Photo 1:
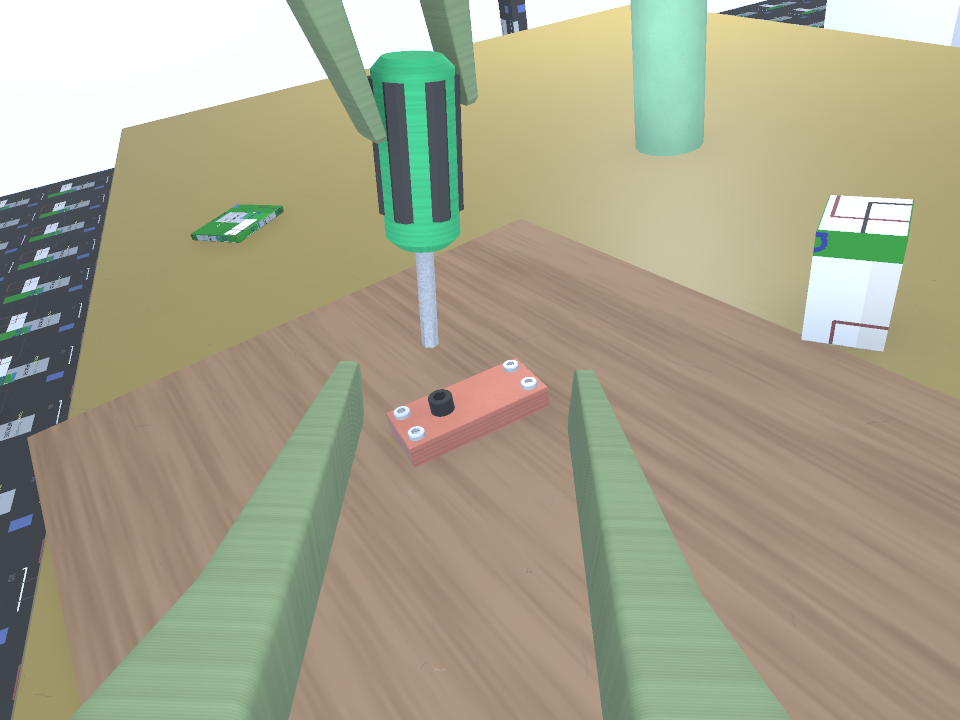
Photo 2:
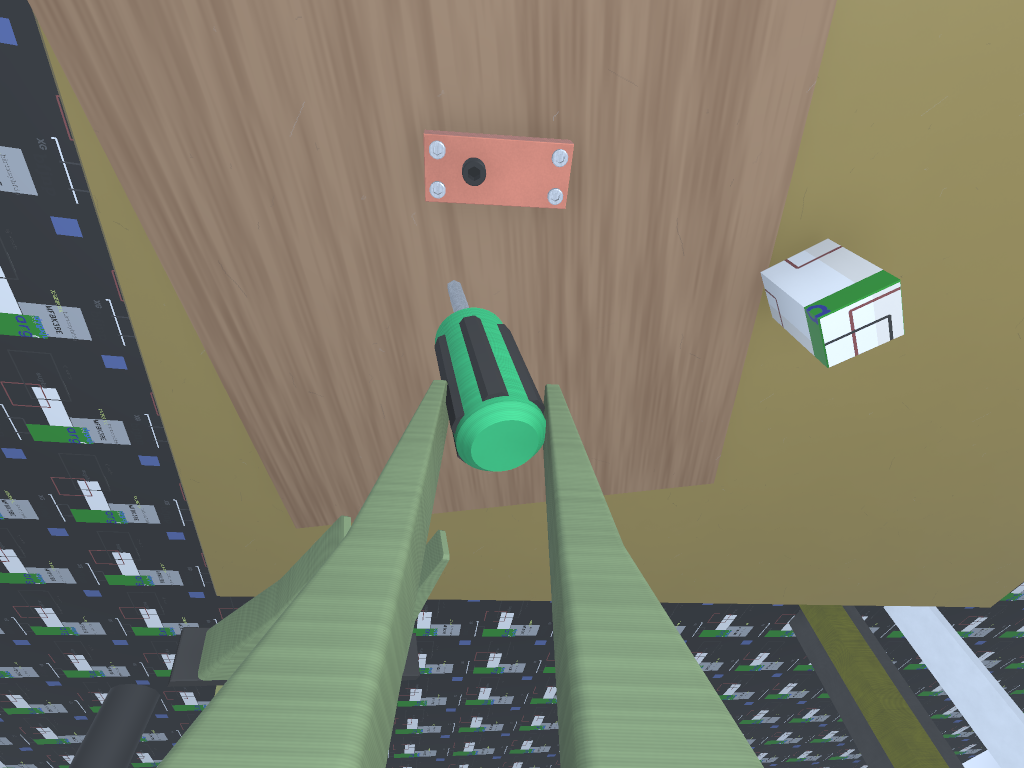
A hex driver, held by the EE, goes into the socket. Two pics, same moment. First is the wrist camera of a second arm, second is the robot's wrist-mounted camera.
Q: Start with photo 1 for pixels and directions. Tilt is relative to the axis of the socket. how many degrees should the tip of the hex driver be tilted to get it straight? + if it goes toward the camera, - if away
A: -1.8°
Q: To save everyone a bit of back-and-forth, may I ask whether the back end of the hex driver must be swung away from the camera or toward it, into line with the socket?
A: Toward
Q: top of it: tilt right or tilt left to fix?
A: left
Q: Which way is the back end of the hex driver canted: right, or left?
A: It's canted right.
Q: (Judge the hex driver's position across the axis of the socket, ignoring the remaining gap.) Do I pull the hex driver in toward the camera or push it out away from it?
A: Push it out away from the camera, 31 mm.
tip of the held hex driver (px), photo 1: (430, 344)
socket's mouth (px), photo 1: (439, 396)
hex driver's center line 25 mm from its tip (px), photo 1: (425, 274)
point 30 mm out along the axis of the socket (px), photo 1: (424, 333)
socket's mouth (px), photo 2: (474, 173)
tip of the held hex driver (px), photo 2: (453, 286)
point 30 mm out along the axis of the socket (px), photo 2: (475, 193)
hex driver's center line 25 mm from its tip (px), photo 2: (464, 318)
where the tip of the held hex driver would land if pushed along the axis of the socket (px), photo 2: (455, 244)
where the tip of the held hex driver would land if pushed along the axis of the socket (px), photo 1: (454, 444)
